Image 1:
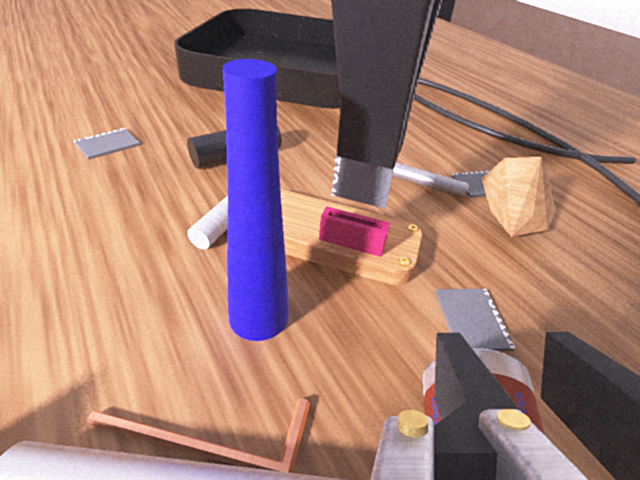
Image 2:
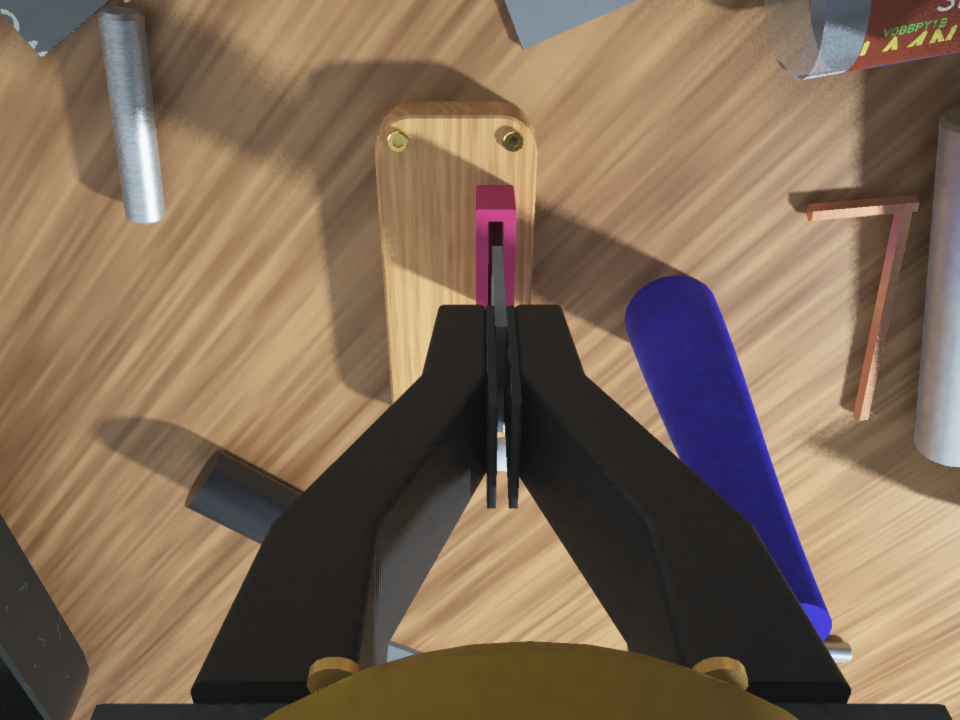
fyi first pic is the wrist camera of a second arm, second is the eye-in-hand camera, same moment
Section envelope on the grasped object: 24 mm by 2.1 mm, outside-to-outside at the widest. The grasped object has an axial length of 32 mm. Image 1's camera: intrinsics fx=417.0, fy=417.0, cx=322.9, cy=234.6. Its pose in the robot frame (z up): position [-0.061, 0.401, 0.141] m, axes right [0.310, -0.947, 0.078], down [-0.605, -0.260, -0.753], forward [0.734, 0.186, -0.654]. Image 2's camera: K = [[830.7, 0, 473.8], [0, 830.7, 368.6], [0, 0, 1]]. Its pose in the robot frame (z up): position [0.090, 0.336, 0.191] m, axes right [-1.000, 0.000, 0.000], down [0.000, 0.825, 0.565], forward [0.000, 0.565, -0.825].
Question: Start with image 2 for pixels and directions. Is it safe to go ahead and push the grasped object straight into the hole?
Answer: Yes. It's lined up and straight, so guide it straight in.
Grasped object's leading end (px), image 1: (358, 200)
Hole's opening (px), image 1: (355, 219)
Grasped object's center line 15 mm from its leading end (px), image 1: (363, 171)
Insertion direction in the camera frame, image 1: [-0.08, 0.75, 0.65]
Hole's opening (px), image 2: (495, 273)
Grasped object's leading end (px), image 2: (496, 296)
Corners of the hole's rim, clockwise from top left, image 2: (488, 221), (503, 221), (501, 320), (487, 320)
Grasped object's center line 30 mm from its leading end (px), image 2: (499, 375)
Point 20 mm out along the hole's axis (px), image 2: (497, 318)
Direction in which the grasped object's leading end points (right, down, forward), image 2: [0.00, -0.56, 0.83]
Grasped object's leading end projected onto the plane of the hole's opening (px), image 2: (495, 273)
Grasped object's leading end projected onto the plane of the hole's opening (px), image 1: (355, 219)
